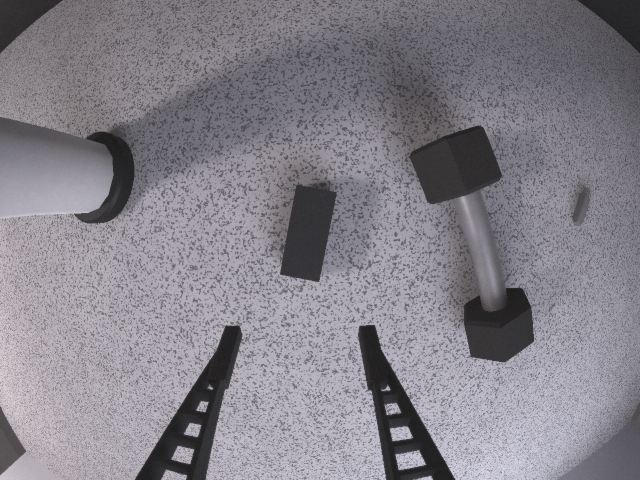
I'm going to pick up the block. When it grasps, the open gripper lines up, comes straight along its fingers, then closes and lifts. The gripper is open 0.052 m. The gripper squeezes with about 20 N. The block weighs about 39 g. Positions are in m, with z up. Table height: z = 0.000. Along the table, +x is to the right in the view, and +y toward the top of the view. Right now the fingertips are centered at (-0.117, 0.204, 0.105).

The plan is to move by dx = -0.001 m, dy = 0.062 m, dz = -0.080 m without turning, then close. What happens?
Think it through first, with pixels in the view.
Open fingertips: (267, 200) and (341, 198)
Their height above the table: 0.025 m
Way in: clear.
Between the pads: nothing. They close 0.002 m short of it.
Answer: The fingers miss it, and close on air.

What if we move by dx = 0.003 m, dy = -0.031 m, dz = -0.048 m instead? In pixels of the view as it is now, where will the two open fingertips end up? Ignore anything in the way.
(268, 345) and (349, 344)

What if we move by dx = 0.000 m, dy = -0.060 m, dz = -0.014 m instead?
(259, 412) and (349, 412)

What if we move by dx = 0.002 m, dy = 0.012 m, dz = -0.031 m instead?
(258, 288) and (354, 286)

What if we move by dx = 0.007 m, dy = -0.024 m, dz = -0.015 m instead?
(265, 361) and (364, 359)
